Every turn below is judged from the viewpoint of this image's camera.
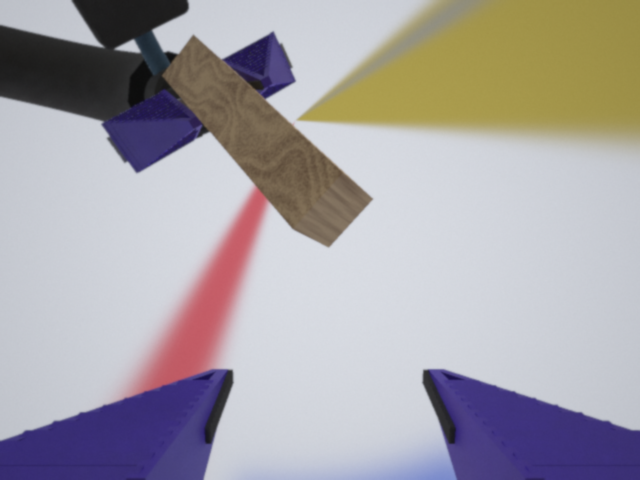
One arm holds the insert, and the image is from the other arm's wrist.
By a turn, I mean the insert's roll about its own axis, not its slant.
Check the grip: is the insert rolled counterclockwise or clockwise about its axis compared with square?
counterclockwise
